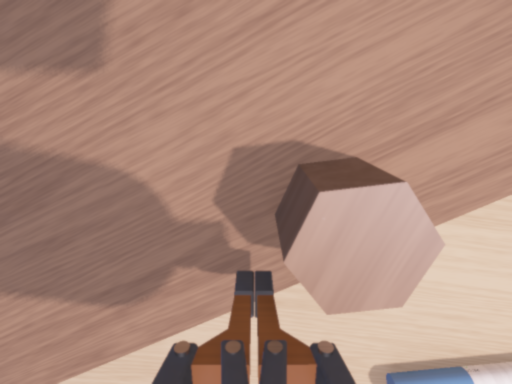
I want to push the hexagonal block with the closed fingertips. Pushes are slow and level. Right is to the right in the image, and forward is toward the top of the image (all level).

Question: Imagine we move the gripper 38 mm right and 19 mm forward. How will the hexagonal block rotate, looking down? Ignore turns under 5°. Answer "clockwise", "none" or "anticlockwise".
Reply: anticlockwise
